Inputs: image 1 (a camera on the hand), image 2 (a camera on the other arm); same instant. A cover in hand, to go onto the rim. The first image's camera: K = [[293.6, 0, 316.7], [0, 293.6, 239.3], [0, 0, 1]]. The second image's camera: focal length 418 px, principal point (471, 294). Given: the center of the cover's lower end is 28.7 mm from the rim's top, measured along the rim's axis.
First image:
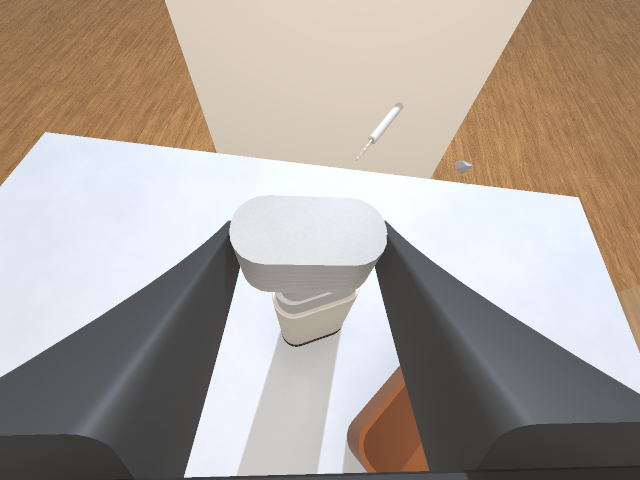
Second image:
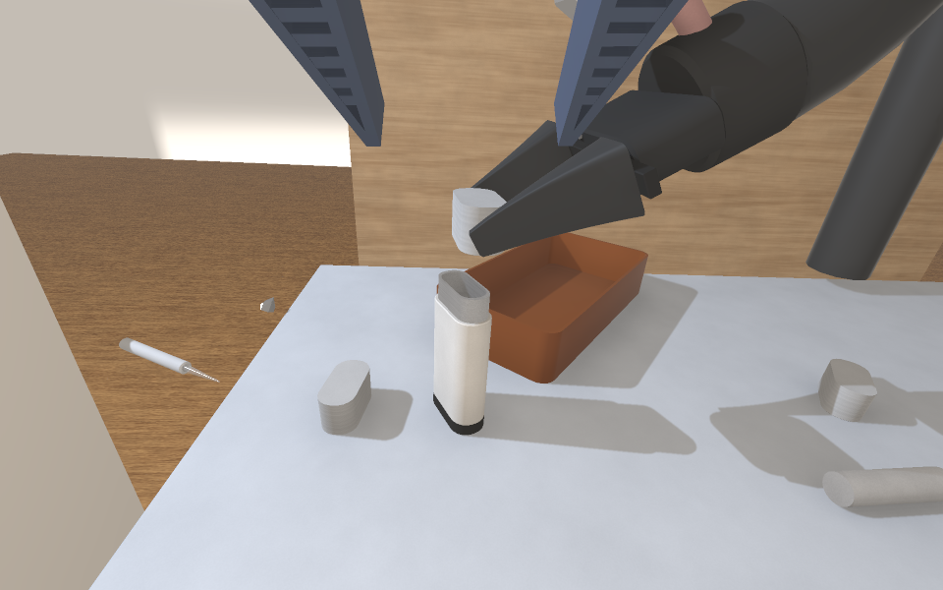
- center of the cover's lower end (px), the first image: (306, 261)
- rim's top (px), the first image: (318, 277)
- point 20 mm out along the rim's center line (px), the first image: (320, 259)
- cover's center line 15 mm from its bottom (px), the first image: (308, 243)
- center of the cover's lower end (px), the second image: (476, 241)
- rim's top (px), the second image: (463, 284)
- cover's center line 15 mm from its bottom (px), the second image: (478, 214)
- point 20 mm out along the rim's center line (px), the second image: (464, 252)
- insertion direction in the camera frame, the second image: [-0.05, 0.89, 0.45]
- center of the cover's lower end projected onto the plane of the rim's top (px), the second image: (473, 288)
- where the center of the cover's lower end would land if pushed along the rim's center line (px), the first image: (305, 287)
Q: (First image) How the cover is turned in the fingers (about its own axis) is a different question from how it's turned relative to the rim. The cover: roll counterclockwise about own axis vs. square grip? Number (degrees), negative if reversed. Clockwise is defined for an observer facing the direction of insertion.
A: 0
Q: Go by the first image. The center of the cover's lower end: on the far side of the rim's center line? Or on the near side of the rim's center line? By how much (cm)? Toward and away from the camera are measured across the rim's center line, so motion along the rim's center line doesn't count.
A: near side, 0.58 cm
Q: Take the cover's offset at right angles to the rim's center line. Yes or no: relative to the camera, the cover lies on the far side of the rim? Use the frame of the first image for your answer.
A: No
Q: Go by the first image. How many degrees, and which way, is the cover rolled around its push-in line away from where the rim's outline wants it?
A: 18° clockwise.
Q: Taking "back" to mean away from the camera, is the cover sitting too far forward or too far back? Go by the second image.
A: too far forward
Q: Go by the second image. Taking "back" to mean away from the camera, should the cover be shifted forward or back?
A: back
